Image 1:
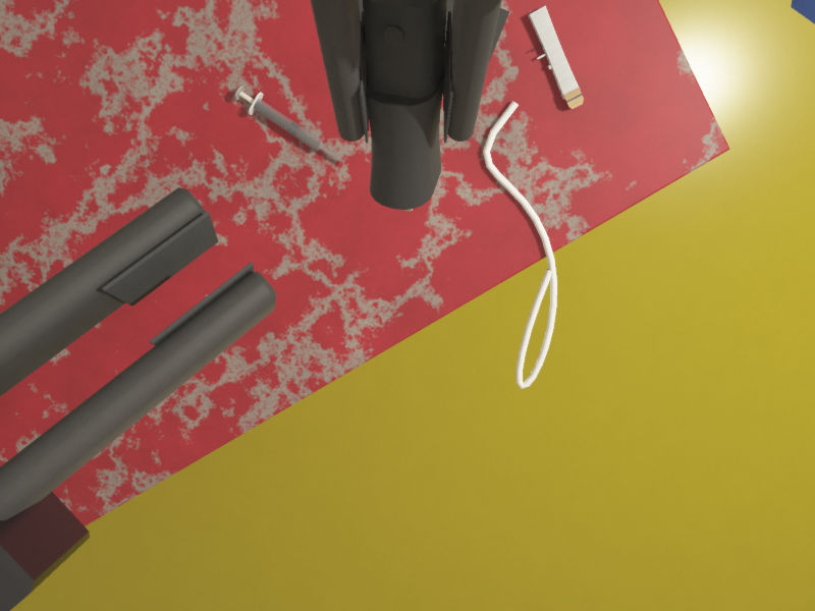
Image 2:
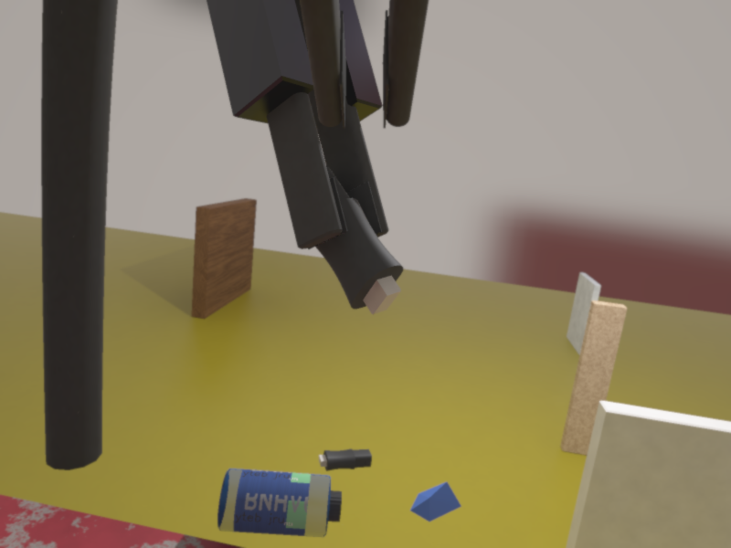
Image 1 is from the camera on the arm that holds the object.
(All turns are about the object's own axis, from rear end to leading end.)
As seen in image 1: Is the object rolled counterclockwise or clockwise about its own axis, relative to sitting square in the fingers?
clockwise
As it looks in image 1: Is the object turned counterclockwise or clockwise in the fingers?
clockwise
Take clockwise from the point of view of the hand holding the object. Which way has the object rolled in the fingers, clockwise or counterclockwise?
clockwise
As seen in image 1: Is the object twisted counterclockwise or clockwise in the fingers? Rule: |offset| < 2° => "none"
clockwise
